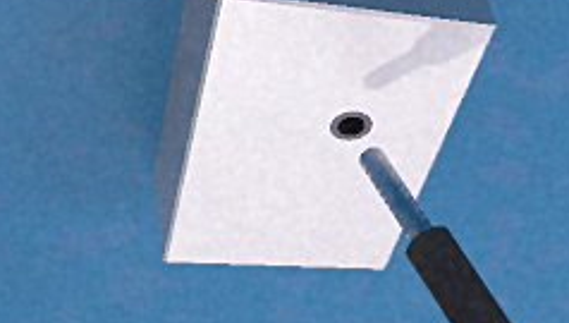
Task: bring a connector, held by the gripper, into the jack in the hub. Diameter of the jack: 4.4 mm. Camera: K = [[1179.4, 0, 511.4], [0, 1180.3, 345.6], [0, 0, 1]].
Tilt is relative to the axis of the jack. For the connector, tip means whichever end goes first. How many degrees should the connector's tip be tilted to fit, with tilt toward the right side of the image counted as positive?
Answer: 19°

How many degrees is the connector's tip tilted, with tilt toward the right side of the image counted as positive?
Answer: -19°

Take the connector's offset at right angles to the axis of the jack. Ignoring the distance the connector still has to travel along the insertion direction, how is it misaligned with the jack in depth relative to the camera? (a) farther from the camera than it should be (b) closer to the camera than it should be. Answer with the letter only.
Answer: b

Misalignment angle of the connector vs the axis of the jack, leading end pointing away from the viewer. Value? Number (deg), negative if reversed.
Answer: -4

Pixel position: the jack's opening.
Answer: (351, 126)

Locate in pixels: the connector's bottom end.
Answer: (368, 153)

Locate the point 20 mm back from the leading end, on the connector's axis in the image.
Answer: (434, 253)

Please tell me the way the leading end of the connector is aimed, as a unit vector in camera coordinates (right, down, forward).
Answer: [-0.52, -0.77, 0.37]

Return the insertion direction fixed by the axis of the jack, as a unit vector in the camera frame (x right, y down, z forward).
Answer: [-0.21, -0.85, 0.49]

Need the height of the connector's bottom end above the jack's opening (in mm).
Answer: 10 mm

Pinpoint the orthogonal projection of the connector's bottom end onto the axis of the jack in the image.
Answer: (361, 177)

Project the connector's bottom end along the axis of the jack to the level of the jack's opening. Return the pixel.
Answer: (358, 101)
